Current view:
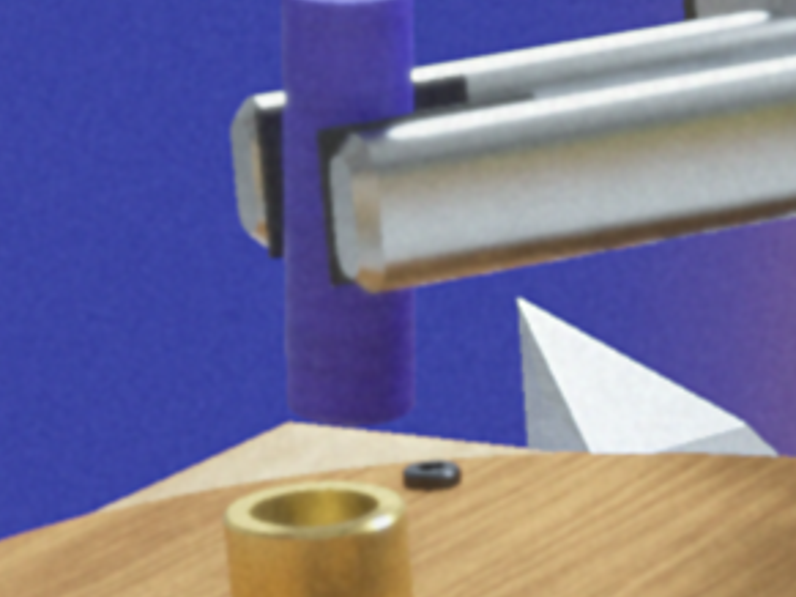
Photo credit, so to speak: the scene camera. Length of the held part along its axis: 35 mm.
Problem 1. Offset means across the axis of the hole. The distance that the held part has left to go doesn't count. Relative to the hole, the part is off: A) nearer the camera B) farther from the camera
B
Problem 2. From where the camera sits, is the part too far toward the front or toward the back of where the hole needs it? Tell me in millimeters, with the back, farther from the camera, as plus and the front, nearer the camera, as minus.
+2.0 mm
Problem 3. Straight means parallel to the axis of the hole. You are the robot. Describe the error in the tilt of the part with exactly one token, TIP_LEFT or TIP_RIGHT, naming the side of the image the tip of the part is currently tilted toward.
TIP_LEFT
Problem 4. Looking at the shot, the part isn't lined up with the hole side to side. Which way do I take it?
Left
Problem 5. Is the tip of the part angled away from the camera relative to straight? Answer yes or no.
yes
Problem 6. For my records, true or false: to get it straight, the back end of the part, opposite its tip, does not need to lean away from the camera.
False
